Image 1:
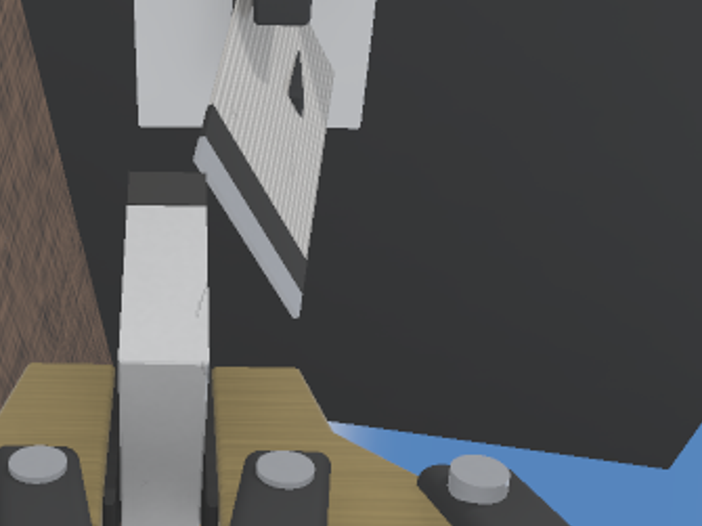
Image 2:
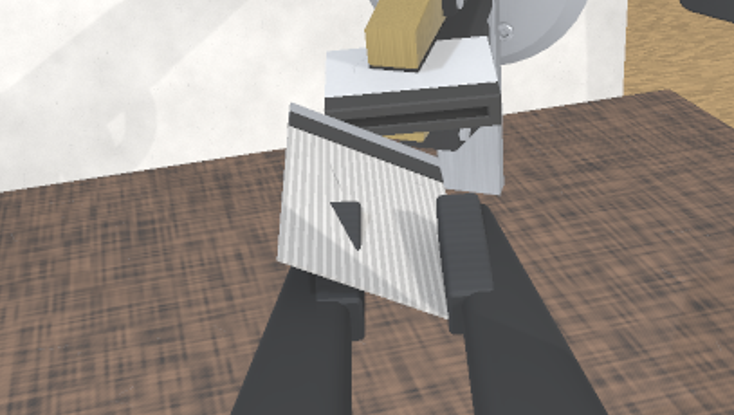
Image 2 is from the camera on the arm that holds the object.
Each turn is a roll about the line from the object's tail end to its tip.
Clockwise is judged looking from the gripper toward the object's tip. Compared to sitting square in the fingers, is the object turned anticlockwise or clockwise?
clockwise
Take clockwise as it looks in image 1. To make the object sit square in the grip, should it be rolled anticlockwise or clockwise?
clockwise
